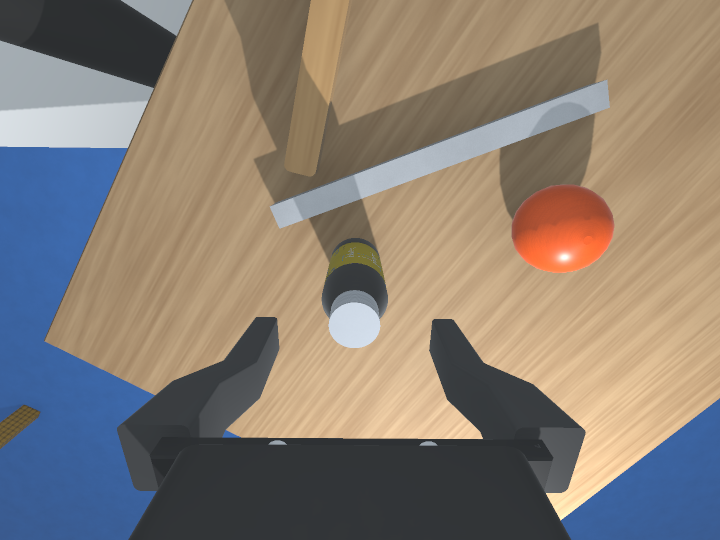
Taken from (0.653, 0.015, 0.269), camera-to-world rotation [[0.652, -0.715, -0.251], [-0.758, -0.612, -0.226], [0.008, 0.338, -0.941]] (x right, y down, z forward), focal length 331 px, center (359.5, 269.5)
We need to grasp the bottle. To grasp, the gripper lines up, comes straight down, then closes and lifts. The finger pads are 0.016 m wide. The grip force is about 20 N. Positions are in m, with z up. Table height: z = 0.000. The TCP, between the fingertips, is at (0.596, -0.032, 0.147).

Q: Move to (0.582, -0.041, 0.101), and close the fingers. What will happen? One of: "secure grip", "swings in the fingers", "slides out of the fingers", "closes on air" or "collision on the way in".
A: secure grip

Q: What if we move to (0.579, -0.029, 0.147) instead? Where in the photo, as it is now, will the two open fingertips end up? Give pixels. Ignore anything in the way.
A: (249, 357) and (397, 359)

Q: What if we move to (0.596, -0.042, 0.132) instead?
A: (302, 331) and (438, 332)
